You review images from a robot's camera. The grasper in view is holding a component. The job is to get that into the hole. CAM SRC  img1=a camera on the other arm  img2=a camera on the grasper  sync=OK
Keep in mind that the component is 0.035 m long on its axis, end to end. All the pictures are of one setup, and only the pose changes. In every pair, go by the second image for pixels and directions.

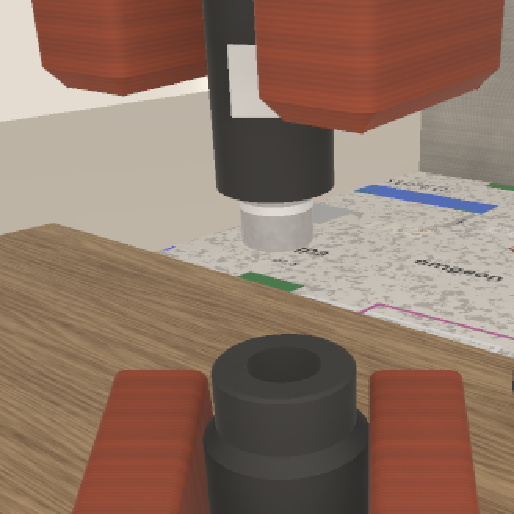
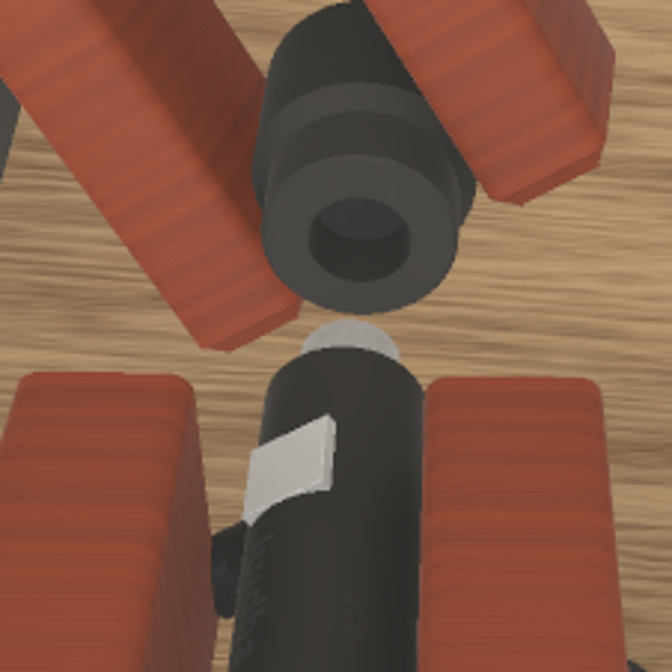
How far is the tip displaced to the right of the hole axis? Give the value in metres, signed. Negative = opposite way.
0.0000

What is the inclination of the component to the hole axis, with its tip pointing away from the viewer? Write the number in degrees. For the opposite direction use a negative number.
0

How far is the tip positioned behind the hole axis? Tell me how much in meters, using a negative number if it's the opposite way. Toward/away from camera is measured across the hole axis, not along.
0.0000

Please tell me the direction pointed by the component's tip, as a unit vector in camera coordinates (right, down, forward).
[0.01, -0.63, 0.78]

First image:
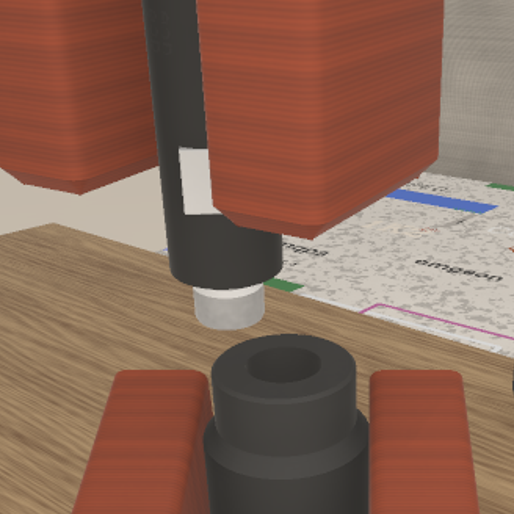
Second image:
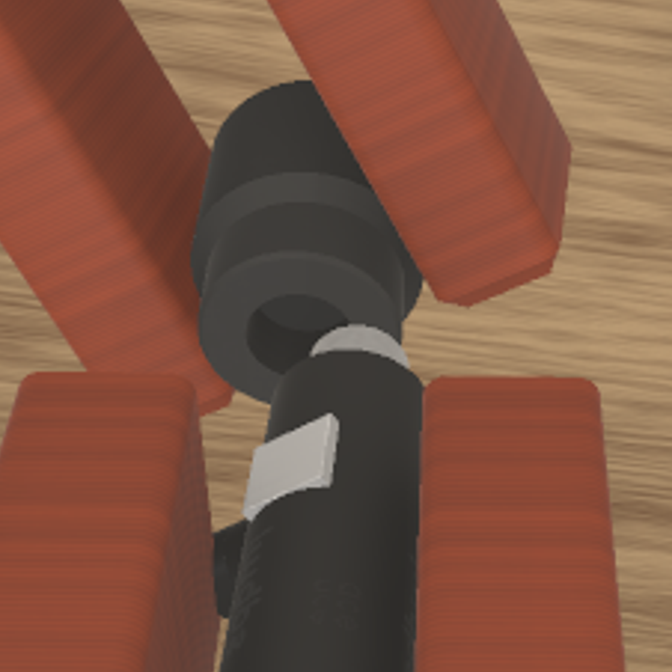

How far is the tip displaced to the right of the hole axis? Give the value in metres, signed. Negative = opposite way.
0.0046

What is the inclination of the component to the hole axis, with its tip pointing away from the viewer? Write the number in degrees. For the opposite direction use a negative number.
2

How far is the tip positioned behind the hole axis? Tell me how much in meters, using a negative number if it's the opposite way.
-0.0028

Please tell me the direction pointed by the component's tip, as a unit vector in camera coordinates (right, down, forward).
[0.04, -0.60, 0.80]

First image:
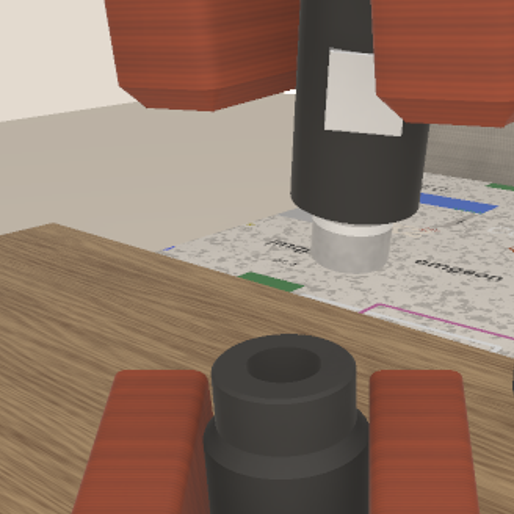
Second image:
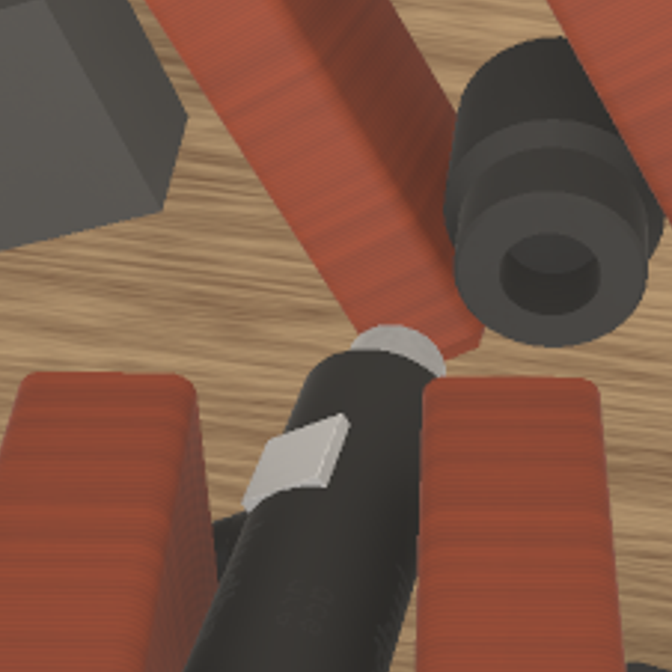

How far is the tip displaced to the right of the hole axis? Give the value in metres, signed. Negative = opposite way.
-0.0107

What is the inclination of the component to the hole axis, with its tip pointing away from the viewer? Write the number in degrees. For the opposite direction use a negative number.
0

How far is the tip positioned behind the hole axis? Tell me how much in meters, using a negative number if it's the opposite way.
-0.0022

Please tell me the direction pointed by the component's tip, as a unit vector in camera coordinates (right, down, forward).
[0.20, -0.60, 0.77]

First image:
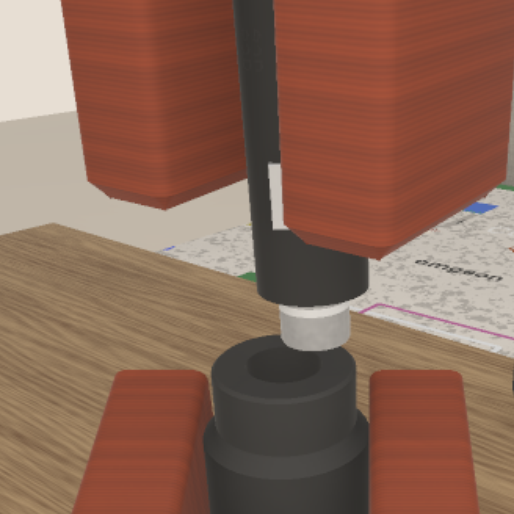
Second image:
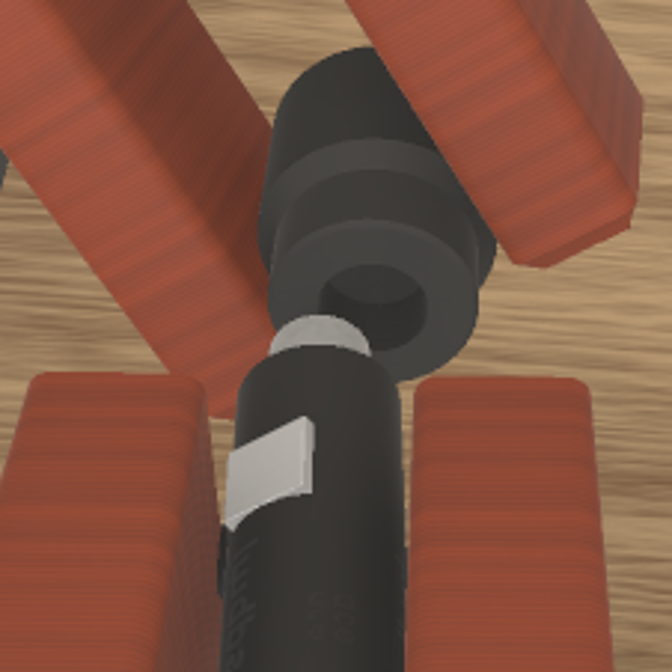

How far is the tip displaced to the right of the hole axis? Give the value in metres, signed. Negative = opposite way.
-0.0036

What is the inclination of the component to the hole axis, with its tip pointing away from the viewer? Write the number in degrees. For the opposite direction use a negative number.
-1

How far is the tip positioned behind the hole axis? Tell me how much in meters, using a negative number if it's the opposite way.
0.0013

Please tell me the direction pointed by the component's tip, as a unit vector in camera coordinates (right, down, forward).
[-0.05, -0.65, 0.76]
